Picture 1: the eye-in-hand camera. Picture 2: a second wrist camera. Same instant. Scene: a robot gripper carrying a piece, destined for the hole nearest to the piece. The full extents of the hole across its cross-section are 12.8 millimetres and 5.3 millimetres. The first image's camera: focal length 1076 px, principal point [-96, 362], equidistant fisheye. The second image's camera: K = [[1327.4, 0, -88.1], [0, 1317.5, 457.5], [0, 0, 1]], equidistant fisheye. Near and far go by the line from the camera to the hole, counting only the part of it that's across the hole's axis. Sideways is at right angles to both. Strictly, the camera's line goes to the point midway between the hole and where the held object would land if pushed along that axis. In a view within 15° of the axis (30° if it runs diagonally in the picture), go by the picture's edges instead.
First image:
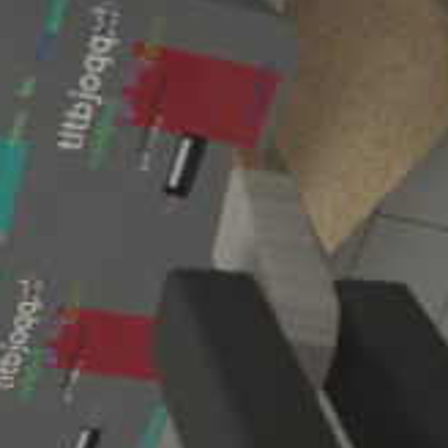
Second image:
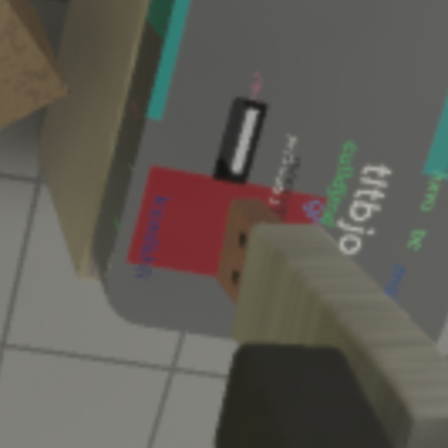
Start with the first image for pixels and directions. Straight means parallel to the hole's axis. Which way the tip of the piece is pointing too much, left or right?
It points too much to the right.

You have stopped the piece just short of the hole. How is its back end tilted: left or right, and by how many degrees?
Left, 6°

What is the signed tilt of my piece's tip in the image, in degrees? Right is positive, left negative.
6°

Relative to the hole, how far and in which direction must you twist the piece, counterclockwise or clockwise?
Twist it 6° clockwise.

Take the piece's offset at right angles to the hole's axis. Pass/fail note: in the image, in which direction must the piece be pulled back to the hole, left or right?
Left

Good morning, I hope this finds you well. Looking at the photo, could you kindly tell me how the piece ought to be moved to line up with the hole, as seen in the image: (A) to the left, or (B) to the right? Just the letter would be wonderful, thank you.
A

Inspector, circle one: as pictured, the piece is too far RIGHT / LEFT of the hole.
Right

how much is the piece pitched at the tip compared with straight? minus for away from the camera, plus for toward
-5°

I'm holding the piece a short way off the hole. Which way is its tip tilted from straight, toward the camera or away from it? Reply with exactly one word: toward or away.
away

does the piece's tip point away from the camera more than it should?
yes

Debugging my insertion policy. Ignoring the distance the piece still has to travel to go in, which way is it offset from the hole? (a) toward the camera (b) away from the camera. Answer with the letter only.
a

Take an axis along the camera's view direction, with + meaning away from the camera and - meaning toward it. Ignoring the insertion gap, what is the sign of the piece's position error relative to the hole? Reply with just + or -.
-
